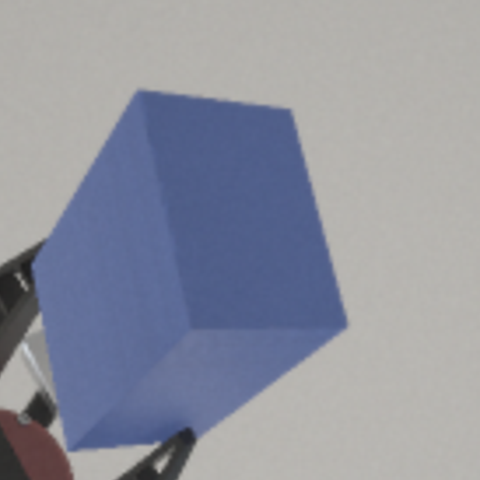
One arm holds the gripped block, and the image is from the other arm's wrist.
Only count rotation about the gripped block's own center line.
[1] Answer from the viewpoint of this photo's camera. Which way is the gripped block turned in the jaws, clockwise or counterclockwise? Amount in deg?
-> 19° clockwise

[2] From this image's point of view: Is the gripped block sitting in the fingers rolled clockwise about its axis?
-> Yes

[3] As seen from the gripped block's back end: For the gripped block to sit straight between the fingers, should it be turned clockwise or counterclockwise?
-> Clockwise
